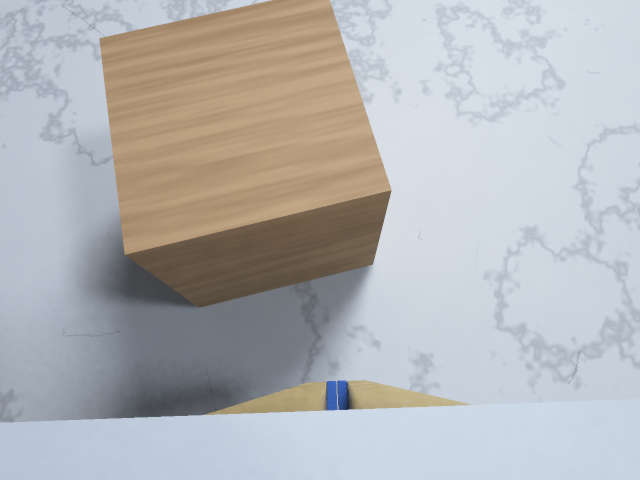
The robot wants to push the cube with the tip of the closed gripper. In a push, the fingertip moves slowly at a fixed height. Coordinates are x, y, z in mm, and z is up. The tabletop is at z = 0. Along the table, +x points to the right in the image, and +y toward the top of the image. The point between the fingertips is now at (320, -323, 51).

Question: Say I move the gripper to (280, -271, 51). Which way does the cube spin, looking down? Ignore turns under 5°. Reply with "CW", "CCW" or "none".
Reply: CW

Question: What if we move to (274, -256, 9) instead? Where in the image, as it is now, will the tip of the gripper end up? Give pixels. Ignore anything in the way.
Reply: (196, 185)

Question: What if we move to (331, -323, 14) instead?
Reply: (379, 400)
